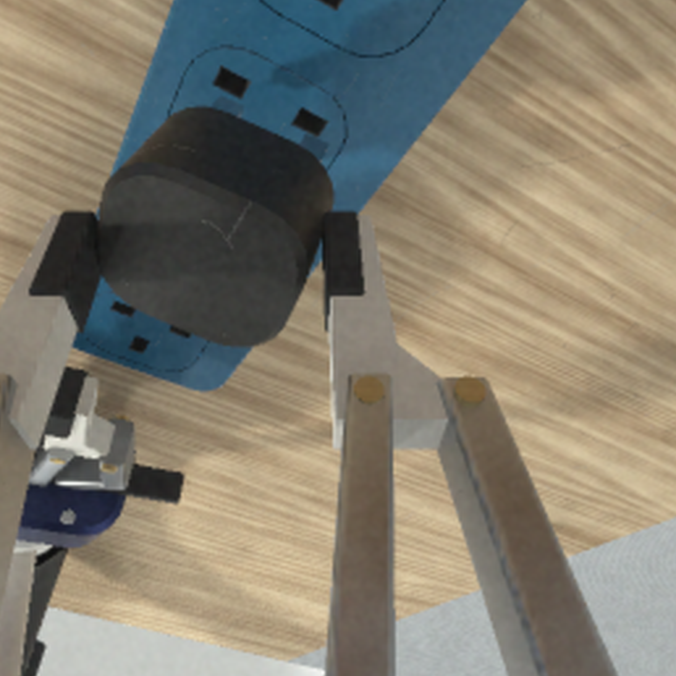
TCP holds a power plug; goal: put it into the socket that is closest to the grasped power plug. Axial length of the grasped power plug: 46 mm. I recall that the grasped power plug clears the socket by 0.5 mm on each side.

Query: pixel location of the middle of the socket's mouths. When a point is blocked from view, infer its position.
(255, 131)
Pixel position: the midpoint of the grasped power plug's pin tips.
(262, 157)
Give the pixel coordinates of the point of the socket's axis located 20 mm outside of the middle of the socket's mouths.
(244, 176)
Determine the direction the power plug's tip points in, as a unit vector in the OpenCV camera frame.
[0.23, -0.60, 0.76]
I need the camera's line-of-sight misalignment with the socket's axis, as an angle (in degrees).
33°
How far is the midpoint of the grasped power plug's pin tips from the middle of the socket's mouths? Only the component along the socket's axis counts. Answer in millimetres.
10 mm
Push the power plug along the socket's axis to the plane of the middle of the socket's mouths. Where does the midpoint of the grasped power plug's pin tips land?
(267, 135)
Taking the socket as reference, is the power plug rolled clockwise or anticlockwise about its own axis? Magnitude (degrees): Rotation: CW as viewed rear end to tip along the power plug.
anticlockwise, 9°
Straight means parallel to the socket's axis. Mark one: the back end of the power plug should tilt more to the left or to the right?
right
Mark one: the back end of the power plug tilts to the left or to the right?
left
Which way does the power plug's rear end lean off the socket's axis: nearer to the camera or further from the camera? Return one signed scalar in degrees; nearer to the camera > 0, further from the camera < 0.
3
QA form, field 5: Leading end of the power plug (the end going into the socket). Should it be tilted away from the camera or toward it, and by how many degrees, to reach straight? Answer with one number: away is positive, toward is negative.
-3°
